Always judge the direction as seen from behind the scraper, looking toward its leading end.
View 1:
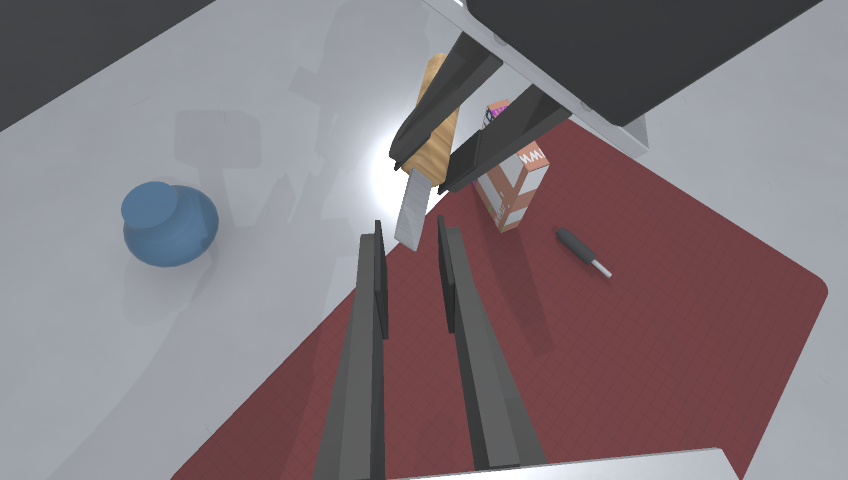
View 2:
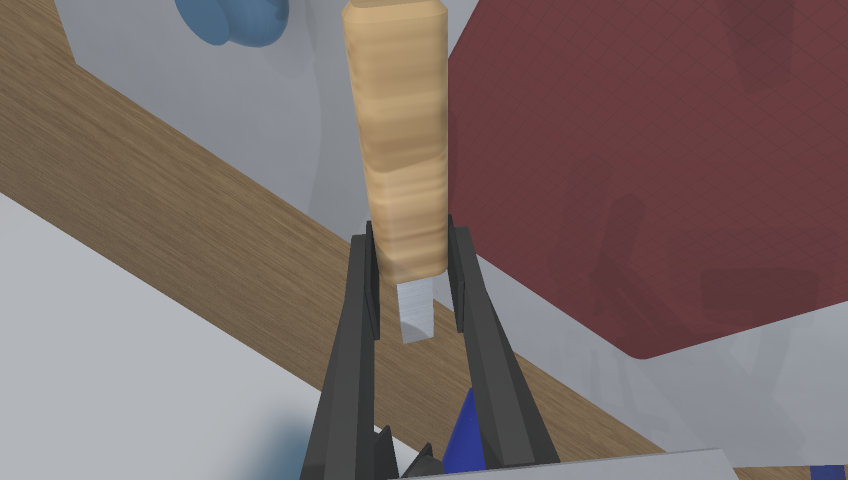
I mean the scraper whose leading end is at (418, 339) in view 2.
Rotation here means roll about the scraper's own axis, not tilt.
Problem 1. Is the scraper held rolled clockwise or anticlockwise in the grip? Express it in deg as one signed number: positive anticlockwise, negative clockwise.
11
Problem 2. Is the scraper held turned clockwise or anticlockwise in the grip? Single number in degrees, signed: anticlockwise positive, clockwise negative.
11
